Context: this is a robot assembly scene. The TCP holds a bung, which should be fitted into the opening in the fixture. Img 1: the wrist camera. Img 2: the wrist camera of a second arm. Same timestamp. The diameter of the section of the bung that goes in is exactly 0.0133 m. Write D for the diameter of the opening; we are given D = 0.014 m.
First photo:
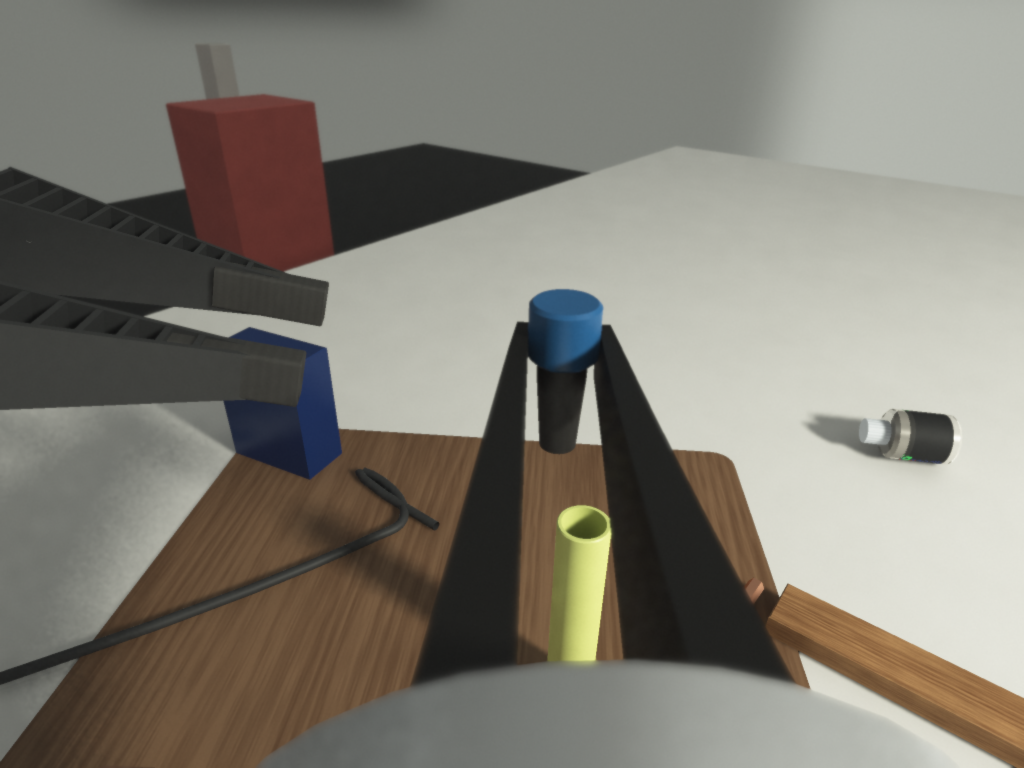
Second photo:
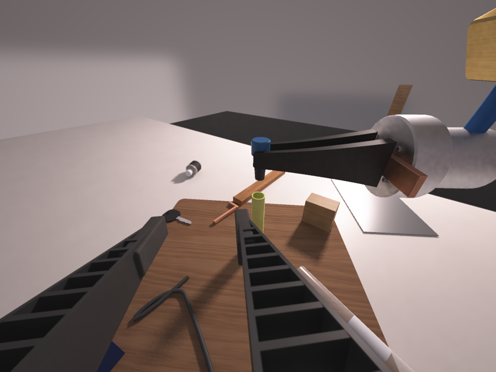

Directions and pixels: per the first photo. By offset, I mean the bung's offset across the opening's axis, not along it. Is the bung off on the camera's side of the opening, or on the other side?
the camera's side

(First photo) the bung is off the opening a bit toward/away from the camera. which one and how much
toward, 1.6 mm
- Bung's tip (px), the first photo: x=557, y=443
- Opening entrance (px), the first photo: x=584, y=522
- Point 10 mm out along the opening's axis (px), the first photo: x=586, y=497
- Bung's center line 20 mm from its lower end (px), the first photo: x=561, y=382
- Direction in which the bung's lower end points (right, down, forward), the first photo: [-0.02, 0.86, 0.51]
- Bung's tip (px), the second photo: x=259, y=178
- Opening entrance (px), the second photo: x=258, y=195
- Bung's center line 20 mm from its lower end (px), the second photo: x=260, y=161
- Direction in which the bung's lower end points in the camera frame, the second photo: [0.01, 0.84, 0.54]
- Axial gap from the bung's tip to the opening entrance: 30.0 mm
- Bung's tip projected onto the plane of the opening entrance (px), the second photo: x=258, y=200
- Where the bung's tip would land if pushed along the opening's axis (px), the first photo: x=552, y=523

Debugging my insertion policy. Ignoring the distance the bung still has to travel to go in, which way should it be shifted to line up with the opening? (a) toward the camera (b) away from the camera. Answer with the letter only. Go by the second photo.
b

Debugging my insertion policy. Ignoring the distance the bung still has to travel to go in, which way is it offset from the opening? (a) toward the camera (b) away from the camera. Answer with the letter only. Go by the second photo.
a
